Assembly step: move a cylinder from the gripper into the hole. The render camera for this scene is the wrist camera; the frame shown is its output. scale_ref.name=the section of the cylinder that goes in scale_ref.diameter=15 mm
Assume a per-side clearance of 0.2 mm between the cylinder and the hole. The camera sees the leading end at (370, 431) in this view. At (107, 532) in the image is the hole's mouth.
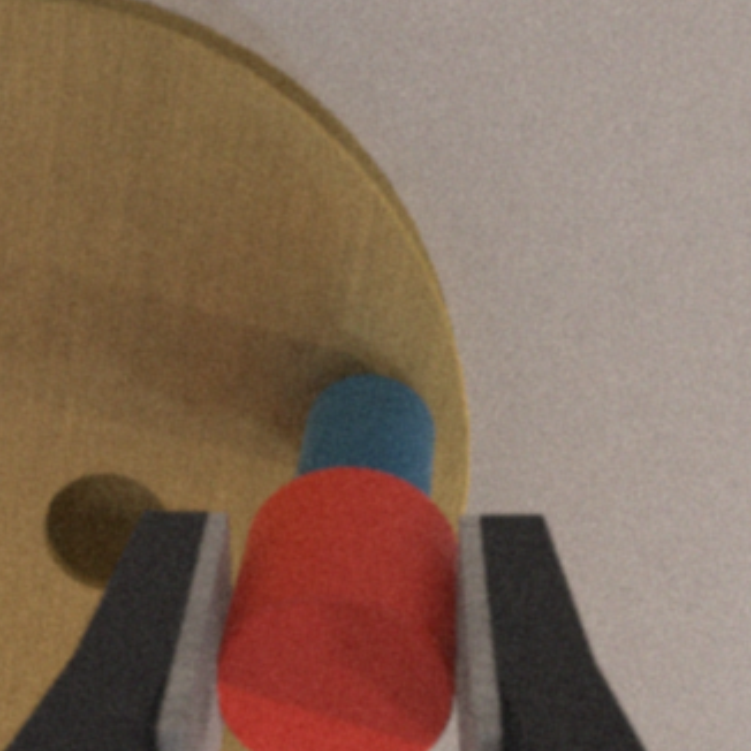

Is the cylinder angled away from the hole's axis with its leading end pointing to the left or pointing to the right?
Right
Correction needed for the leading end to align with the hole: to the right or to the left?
Left
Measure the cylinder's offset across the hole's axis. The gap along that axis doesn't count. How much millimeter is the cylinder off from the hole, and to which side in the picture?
28.2 mm to the right
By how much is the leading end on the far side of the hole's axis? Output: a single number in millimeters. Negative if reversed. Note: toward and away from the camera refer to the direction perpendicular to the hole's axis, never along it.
-19.1
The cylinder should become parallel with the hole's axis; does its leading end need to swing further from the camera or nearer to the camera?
Further
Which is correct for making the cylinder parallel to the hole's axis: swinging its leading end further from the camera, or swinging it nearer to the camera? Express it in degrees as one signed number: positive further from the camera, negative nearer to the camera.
+10
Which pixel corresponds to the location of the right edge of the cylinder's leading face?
(433, 444)
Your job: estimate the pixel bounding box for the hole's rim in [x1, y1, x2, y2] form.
[42, 473, 172, 590]
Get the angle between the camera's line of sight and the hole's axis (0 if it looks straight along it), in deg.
26°
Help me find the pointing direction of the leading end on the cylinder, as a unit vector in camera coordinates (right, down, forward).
[0.05, -0.51, 0.86]
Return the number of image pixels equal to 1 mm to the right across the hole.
8.5
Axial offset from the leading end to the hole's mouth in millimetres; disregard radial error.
1.5 mm
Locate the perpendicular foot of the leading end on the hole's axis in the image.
(105, 537)
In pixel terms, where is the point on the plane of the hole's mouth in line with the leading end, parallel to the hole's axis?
(370, 427)
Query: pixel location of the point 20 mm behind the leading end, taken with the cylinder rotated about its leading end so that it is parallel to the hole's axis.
(373, 499)
